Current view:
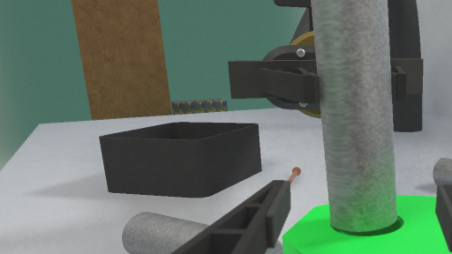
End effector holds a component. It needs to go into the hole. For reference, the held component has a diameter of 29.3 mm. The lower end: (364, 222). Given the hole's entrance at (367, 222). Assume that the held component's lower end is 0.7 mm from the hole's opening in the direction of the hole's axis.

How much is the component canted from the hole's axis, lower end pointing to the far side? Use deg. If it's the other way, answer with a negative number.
1
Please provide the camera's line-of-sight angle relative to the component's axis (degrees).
68
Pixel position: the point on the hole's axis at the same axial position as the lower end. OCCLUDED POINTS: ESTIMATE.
(367, 220)
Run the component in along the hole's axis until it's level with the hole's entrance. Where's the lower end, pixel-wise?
(364, 224)
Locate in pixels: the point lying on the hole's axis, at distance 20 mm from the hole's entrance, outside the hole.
(366, 178)
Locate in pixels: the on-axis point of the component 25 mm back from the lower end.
(360, 167)
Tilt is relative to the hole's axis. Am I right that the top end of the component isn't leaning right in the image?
Yes
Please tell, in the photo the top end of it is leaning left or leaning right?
left
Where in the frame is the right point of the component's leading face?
(392, 220)
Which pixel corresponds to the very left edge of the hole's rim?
(333, 223)
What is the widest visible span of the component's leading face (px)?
57
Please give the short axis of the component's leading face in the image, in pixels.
21
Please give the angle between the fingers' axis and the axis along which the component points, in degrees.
90
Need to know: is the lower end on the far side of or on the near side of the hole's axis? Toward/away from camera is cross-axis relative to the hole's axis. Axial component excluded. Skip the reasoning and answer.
Near side
